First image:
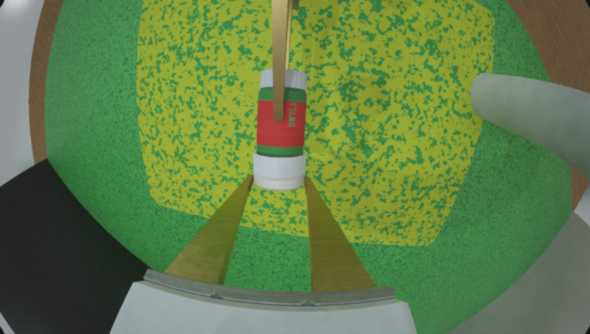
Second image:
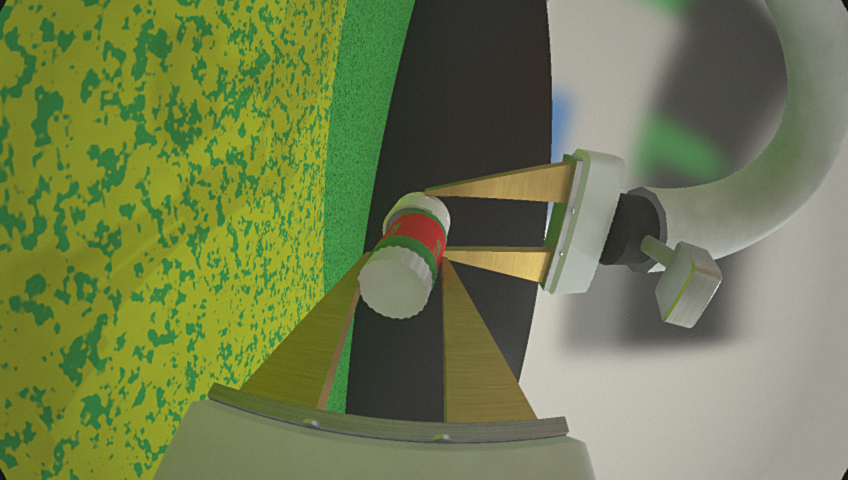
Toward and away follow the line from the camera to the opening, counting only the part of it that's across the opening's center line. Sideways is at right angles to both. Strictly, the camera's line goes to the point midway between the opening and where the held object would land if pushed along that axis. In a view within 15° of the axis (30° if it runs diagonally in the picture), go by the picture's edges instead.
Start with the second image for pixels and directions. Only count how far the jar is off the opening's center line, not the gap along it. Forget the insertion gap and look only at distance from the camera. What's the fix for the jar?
Move it away from the camera.
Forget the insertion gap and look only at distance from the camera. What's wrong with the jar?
Too close to the camera.
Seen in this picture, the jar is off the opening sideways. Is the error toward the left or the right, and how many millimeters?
Toward the right, 3.5 mm
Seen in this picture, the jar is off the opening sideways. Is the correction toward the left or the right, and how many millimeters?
Toward the left, 3.5 mm
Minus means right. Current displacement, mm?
-3.5 mm
